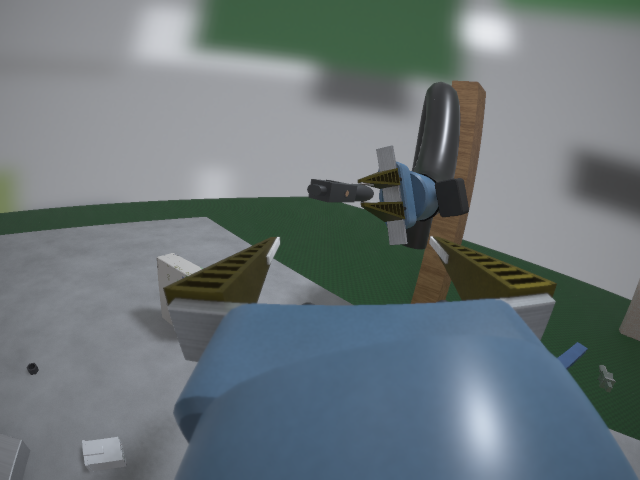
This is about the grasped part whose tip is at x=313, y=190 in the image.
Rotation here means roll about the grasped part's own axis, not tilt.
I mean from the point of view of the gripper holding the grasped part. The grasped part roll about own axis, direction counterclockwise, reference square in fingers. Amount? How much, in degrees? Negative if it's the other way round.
21
